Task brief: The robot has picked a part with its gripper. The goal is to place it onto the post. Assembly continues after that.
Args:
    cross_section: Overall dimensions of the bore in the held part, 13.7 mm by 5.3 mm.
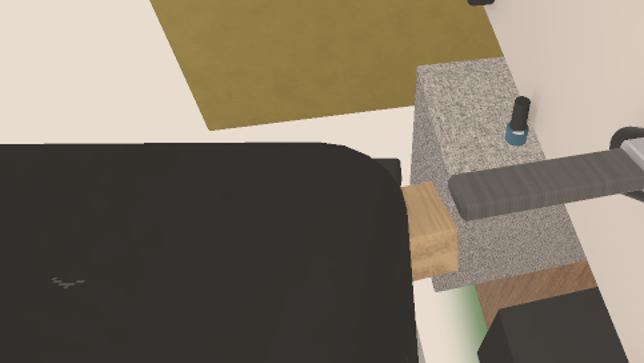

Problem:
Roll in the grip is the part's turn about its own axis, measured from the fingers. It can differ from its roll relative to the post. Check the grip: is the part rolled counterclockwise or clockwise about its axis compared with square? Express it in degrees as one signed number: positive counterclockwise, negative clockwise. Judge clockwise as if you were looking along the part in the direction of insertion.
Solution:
0

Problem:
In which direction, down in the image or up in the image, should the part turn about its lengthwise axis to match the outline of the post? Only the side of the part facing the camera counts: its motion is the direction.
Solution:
down

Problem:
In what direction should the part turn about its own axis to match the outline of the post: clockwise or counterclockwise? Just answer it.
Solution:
clockwise

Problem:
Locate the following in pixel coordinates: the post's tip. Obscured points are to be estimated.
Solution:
(454, 198)

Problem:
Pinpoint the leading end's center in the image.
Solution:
(445, 223)

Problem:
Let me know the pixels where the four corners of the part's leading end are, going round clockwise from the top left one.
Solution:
(431, 179), (458, 228), (459, 271), (433, 220)

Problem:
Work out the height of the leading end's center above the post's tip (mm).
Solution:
2.9 mm

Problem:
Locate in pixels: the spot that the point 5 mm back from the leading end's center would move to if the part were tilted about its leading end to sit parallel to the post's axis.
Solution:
(424, 227)
